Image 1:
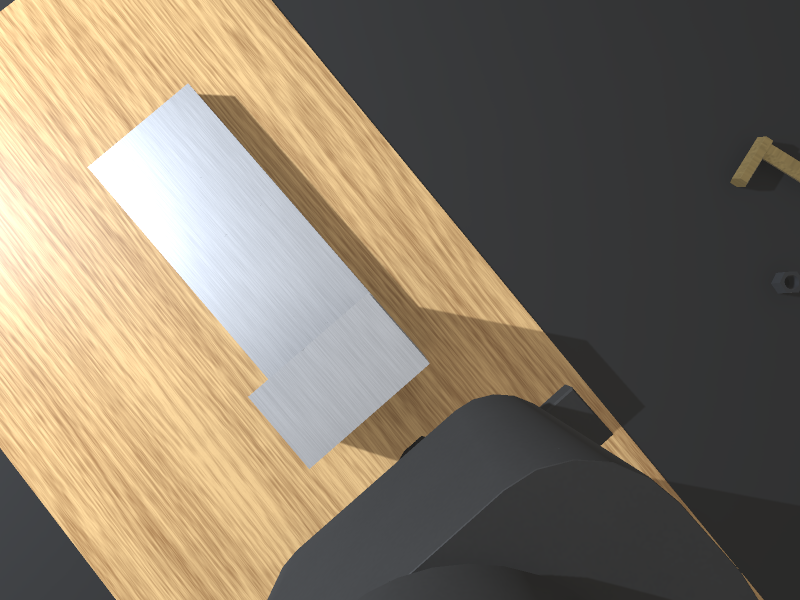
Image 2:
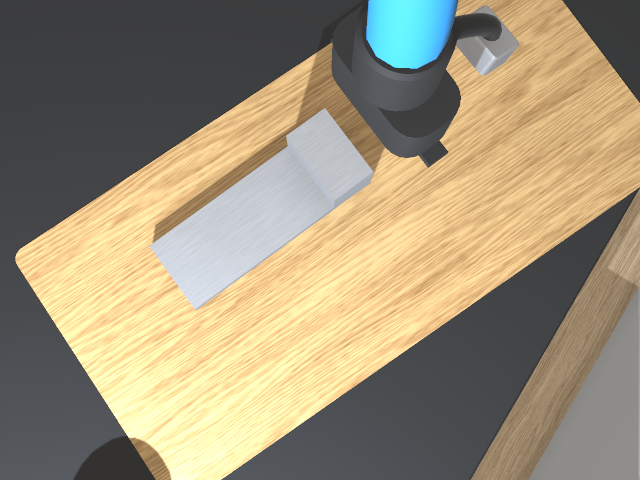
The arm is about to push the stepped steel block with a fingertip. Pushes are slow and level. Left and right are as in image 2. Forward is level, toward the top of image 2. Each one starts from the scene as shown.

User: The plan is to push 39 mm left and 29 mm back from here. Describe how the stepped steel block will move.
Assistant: It slides along with almost no turn.

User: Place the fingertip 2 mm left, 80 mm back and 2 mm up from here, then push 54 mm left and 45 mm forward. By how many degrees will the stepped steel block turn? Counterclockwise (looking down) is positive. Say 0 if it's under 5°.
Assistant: 22

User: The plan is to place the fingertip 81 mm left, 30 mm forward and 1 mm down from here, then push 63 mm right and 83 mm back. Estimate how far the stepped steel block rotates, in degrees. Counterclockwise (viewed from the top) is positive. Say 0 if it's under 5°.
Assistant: -44

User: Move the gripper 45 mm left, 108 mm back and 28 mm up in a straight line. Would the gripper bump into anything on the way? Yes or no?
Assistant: Yes

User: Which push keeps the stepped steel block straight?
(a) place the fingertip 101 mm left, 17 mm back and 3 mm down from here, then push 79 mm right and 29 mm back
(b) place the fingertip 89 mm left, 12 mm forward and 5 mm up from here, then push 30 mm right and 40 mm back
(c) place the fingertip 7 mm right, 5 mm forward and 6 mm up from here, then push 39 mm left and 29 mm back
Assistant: (c)

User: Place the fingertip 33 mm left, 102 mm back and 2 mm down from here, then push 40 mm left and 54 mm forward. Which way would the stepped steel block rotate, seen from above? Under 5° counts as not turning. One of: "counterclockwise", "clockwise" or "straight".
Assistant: straight
